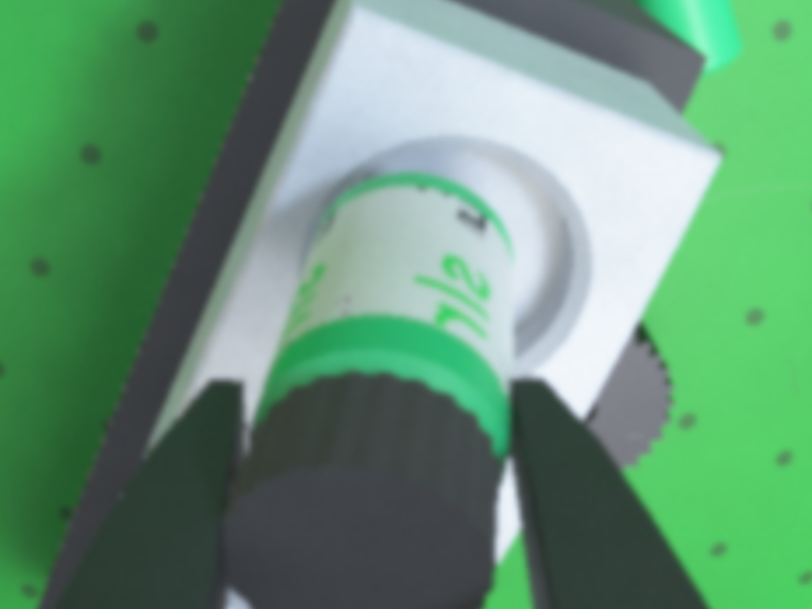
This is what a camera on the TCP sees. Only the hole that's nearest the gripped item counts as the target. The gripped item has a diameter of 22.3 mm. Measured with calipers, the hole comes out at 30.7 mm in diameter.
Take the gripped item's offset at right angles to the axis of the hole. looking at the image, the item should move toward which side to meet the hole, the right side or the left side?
the right side
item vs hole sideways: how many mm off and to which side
3 mm, left
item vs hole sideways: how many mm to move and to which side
3 mm, right
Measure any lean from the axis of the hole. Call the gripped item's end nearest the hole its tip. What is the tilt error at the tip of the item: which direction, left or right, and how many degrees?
Right, 9°
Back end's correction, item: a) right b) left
a
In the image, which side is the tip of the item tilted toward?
Right
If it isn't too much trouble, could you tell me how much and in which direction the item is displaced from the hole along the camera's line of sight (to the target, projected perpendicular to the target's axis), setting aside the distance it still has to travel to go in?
5 mm toward the camera
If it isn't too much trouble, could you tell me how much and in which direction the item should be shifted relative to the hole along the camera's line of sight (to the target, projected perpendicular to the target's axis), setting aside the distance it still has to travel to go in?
5 mm away from the camera
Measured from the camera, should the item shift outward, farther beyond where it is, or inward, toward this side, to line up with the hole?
Outward
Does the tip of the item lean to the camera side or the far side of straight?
It leans to the camera side, by 6°.
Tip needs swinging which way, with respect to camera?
Away from the camera.
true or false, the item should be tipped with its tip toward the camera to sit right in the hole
false
